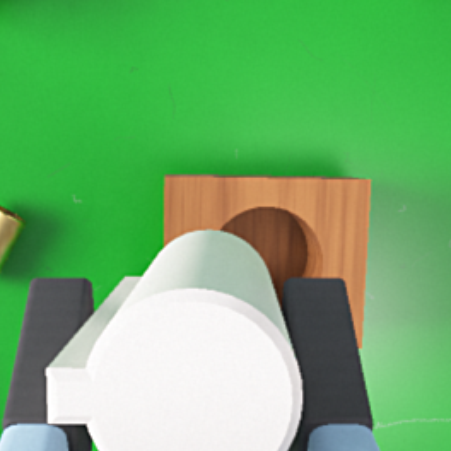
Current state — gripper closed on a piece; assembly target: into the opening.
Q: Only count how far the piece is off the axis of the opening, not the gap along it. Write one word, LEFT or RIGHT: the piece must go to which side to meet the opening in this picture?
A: RIGHT

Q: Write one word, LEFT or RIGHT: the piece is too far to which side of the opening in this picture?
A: LEFT

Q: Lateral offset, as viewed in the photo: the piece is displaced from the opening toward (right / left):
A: Left

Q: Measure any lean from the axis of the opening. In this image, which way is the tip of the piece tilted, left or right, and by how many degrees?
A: Right, 4 degrees

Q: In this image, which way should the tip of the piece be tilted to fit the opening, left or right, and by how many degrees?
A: Left, 4 degrees
